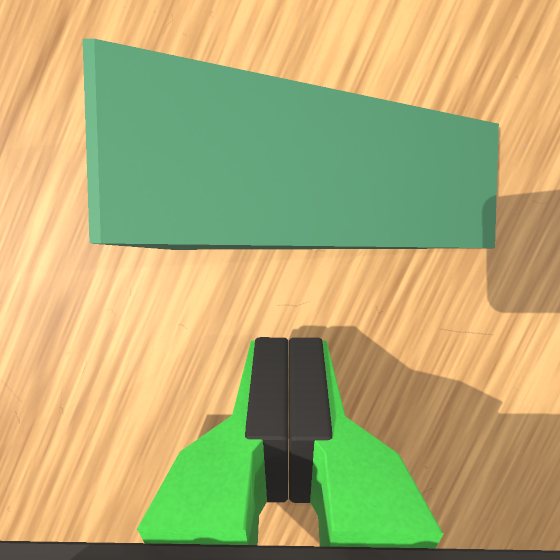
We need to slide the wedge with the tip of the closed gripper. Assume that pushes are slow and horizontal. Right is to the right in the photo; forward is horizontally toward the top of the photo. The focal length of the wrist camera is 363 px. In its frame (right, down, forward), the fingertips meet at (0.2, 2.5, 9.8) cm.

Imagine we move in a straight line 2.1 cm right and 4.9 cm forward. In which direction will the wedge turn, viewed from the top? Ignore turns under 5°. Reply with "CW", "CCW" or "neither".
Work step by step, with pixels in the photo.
The push goes from (288, 370) to (368, 185).
In the photo, it goes mostly up.
The center of mass is at (281, 178). Projected to the push's height, it's at (281, 183).
The push's line passes right of the center of mass.
Pushing up, right of the center of mass, turns it counterclockwise.
Answer: CCW
